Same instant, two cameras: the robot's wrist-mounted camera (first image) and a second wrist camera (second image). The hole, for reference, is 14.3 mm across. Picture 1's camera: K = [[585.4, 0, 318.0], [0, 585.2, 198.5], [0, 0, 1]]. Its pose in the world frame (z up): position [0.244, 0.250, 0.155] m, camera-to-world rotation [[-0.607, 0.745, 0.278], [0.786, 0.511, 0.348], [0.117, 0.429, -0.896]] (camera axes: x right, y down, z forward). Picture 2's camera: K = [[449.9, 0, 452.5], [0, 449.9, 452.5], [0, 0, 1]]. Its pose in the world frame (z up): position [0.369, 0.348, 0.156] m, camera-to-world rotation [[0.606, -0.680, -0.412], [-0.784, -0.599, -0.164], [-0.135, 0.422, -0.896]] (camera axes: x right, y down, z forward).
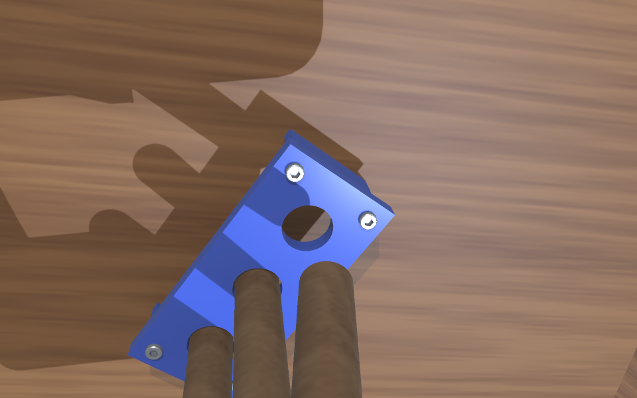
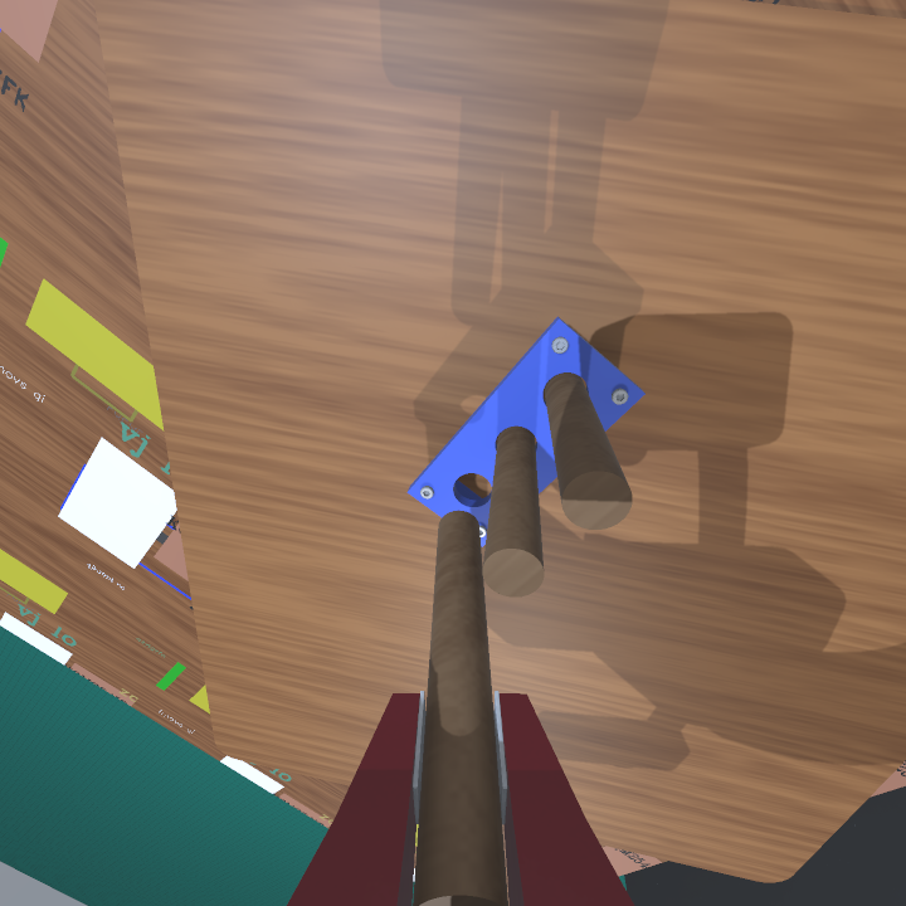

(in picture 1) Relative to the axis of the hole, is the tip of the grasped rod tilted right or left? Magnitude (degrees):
Right, 7 degrees
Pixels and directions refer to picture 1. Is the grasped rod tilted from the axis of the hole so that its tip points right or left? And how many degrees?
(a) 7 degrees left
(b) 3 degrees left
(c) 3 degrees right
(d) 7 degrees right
d
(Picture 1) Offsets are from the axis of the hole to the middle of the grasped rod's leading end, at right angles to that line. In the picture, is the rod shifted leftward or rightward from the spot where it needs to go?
It's shifted rightward.
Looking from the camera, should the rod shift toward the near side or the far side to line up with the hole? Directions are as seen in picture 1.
Near side
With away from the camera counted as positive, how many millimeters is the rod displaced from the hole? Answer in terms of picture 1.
1.5 mm
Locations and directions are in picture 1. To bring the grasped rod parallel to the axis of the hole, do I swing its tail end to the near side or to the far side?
Far side
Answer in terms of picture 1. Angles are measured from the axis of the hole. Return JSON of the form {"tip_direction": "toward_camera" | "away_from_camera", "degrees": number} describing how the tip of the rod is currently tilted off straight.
{"tip_direction": "away_from_camera", "degrees": 2}
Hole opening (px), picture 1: (307, 228)
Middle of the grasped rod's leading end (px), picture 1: (326, 284)
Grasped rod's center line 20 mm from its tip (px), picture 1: (326, 338)
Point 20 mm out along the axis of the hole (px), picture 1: (315, 267)
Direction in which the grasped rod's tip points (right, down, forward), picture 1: [0.01, -0.43, 0.90]
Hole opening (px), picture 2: (472, 490)
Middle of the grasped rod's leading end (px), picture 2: (458, 528)
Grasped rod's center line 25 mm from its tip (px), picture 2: (459, 583)
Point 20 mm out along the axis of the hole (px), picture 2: (466, 521)
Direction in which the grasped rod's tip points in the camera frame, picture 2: [0.01, -0.43, 0.90]
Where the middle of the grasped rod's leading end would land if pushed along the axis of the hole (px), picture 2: (467, 487)
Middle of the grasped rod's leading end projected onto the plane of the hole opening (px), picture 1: (314, 232)
